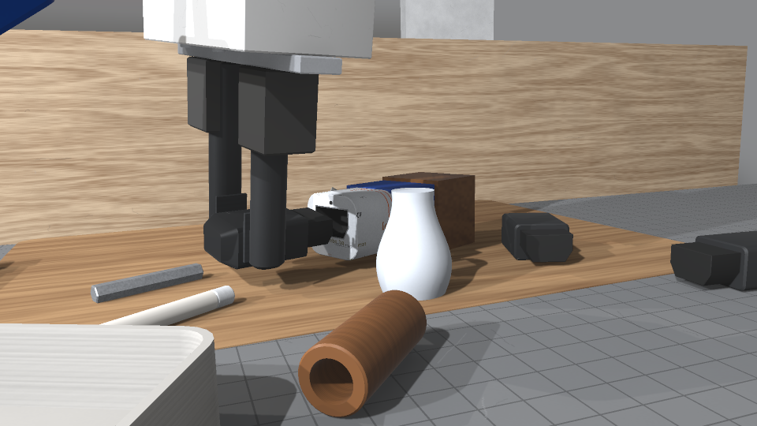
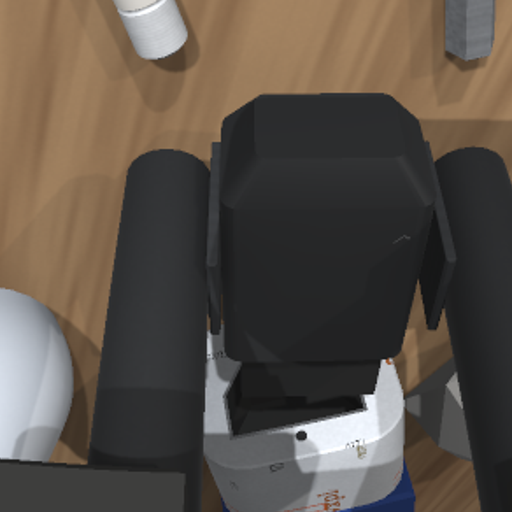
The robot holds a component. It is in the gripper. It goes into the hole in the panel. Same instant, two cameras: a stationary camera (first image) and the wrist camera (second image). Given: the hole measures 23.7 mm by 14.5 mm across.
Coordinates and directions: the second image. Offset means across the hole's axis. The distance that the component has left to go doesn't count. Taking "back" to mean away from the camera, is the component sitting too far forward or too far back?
too far back
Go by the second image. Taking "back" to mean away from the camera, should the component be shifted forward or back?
forward
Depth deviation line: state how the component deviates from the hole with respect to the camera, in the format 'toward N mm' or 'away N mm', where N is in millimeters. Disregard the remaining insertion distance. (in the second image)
away 1.8 mm
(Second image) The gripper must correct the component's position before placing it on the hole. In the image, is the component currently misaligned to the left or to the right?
To the right
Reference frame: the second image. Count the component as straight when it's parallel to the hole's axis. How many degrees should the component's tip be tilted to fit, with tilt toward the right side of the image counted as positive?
8°
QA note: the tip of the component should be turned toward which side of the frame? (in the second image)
Right
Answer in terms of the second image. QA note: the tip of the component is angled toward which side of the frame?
Left
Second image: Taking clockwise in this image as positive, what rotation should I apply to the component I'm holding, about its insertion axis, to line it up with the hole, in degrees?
-9°
